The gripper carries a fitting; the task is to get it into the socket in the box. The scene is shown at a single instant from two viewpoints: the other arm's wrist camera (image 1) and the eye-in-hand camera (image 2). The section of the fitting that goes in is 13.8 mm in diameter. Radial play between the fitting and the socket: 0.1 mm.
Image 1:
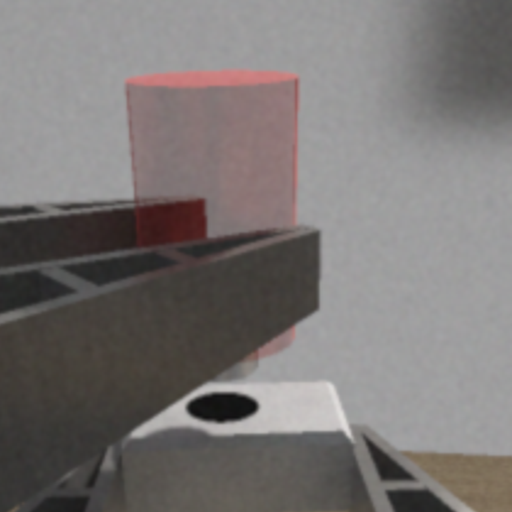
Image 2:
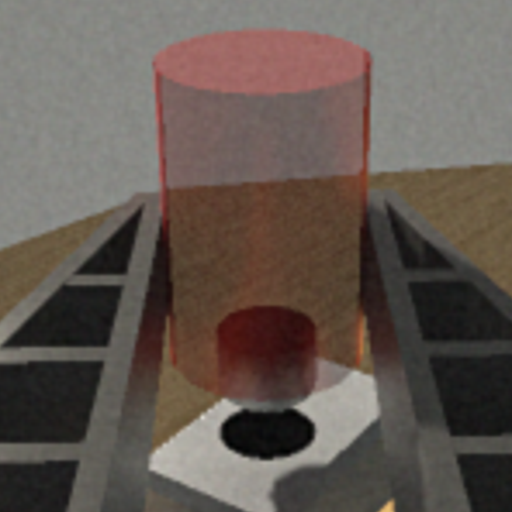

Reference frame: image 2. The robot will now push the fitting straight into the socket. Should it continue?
Yes. It's lined up and straight, so guide it straight in.
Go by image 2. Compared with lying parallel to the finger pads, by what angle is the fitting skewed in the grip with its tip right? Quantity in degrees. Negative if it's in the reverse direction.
0
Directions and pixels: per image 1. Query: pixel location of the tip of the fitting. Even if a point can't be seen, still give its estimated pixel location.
(221, 367)
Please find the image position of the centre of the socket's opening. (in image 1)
(222, 406)
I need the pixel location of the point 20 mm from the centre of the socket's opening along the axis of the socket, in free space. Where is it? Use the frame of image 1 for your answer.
(219, 303)
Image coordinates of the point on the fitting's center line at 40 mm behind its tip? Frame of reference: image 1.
(213, 133)
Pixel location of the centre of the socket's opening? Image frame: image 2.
(267, 431)
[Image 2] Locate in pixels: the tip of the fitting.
(267, 385)
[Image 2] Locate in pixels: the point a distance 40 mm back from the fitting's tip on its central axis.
(263, 120)
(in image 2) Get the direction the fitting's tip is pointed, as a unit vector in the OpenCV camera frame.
[0.00, 0.89, 0.46]
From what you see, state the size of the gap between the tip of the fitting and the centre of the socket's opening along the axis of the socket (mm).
7.9 mm
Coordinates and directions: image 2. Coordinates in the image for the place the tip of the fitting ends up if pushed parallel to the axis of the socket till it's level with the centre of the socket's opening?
(267, 431)
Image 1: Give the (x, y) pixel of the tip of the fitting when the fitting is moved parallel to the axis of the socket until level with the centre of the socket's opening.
(222, 406)
